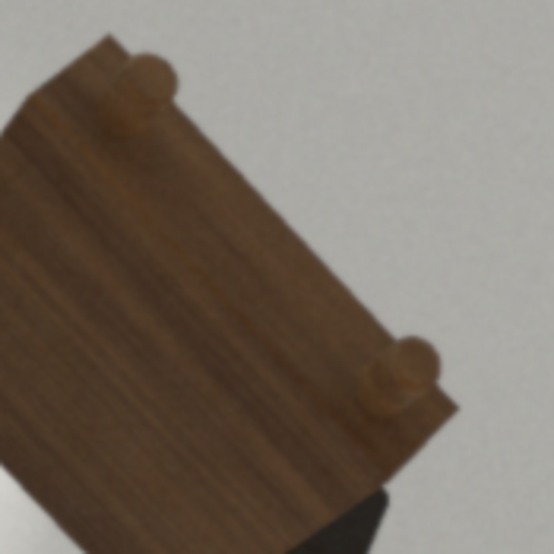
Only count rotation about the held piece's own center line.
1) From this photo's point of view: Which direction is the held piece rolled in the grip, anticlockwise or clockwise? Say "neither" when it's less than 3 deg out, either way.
clockwise
